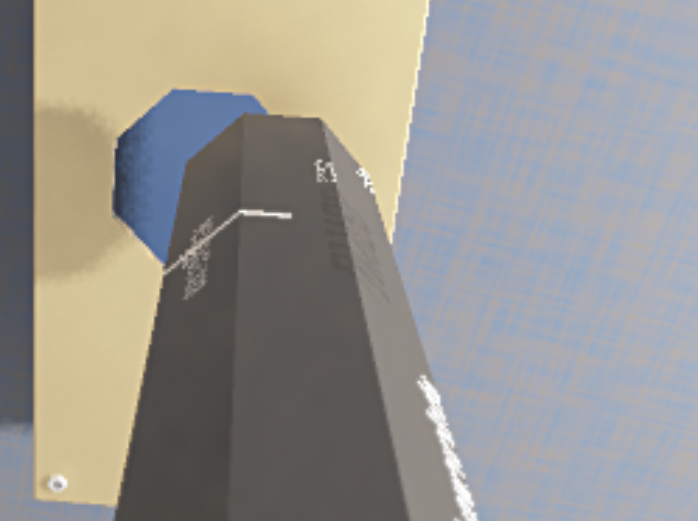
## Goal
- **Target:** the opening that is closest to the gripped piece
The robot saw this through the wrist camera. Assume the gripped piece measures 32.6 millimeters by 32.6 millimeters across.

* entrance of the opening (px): (205, 186)
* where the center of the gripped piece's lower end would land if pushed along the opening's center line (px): (272, 172)

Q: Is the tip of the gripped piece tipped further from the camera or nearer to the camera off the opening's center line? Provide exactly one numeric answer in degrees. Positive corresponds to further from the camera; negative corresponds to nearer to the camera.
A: 0
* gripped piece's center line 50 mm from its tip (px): (278, 311)
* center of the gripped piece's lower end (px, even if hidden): (273, 203)
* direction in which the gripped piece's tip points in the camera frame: [0.06, -0.46, 0.88]

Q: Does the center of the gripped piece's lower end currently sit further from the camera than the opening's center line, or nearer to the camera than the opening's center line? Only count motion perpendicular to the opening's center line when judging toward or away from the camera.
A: nearer
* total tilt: 0 degrees
